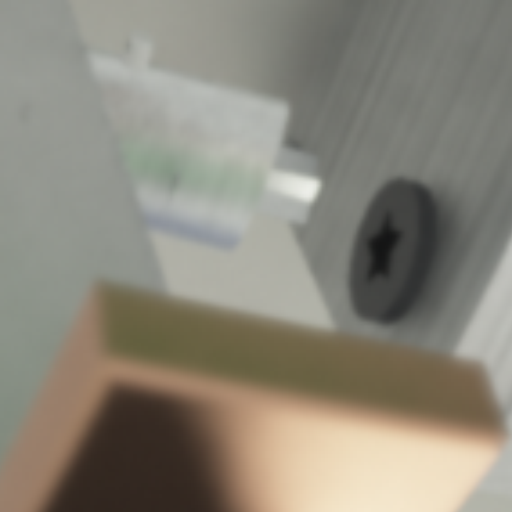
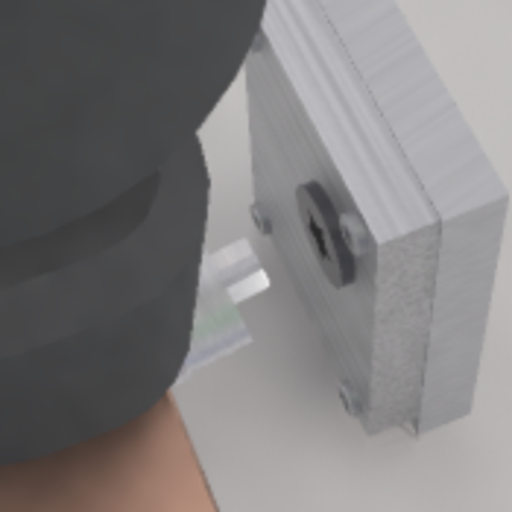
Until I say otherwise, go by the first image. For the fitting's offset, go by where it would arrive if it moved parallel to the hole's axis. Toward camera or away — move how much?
3.3 mm toward the camera.
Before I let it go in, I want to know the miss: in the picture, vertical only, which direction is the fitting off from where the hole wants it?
Up
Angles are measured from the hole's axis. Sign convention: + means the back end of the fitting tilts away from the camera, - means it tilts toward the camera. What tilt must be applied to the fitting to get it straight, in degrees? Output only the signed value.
-8
